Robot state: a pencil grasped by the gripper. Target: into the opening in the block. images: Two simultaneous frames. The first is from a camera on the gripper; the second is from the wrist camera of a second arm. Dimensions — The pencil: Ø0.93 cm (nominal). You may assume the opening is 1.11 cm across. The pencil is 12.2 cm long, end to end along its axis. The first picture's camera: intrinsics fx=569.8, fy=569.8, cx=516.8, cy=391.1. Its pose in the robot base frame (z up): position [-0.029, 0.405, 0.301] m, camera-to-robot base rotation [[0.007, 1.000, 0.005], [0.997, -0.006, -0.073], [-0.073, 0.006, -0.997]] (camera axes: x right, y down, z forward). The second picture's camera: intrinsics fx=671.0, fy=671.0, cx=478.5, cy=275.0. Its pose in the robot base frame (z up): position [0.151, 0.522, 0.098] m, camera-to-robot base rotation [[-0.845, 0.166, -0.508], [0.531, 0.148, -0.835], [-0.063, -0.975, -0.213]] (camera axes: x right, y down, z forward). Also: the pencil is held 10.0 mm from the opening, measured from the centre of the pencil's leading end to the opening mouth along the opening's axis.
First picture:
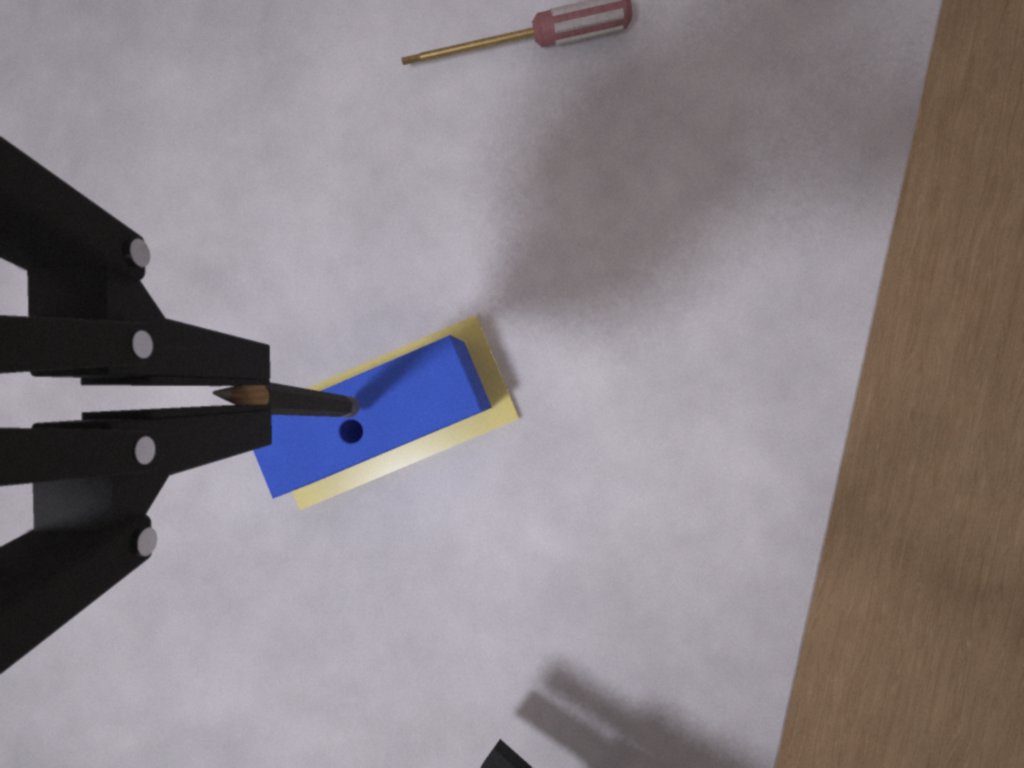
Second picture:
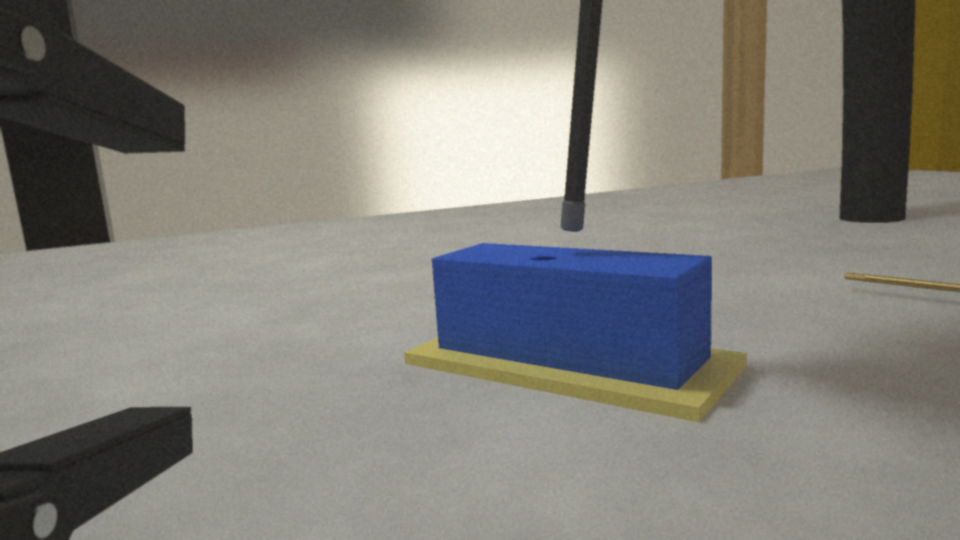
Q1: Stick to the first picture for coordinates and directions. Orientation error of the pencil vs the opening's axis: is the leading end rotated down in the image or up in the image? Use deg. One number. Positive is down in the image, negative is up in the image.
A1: 2
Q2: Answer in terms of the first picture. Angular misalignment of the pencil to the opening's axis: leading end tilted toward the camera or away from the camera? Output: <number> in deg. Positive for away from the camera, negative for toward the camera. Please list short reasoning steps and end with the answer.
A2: If it were straight, the pencil would be seen about 21° from end-on
It's seen about 14° from end-on
Its tail end leans 21 - 14 = 7° toward the camera, so its leading end points away from the camera
Answer: 7
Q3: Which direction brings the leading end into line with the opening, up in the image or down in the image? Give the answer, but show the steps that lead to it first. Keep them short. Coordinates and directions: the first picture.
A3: Leading end at [349, 406], opening at [350, 431]
Gap along the axis ≈ 10.0 mm
Pushed straight in, it lands at [357, 406]
Its miss has a component of 23.9 px up in the image
Scale that way ≈ 2.18 px/mm
Offset = 23.9 / 2.18 = 11.0 mm
Answer: down
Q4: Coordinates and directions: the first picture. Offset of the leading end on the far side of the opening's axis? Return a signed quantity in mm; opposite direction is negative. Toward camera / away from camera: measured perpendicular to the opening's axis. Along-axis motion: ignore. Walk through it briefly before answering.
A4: The first picture: leading end at [349, 406], opening at [350, 431]
The second picture: leading end at [571, 229], opening at [544, 257]
Let g be the gap along the axis, d the offset away from the first picture's camera, and s the offset downward in the first picture
s ≈ -11.0 mm
In the first picture it looks -1.6 mm out along the axis: 0.36 g + 0.93 d + 0.05 s = -1.6
In the second picture it looks 10.7 mm out along the axis: 0.98 g + 0.14 d - 0.14 s = 10.7
Solving: g = 10.1 mm, d = -5.0 mm
Answer: -5.0
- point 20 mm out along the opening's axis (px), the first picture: [333, 434]
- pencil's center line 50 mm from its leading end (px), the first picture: [313, 403]
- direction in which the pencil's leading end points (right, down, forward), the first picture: [-0.04, 0.05, 1.00]
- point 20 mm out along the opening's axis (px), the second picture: [542, 208]
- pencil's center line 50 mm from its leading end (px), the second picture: [582, 102]
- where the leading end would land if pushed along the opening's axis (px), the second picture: [572, 254]
